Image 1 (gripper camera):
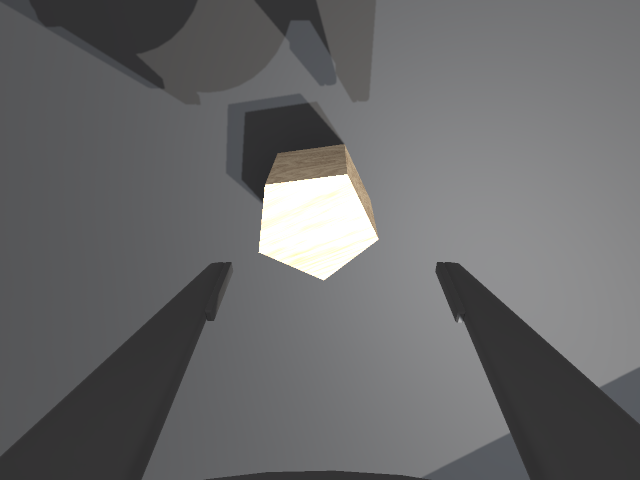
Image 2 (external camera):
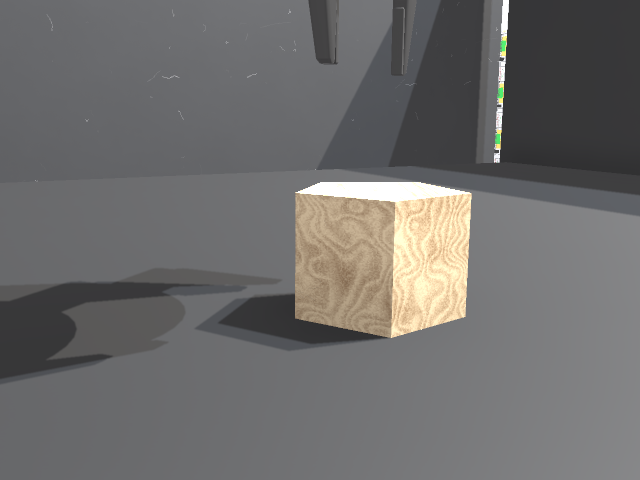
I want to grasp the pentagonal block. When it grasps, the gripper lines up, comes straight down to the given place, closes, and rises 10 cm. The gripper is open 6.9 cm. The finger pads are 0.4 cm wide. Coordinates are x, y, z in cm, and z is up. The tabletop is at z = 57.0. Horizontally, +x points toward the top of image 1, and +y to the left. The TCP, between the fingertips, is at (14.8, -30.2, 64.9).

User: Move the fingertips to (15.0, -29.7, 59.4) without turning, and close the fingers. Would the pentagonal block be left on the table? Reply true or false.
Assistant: false

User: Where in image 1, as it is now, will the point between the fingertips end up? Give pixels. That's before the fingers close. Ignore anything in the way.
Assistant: (321, 193)
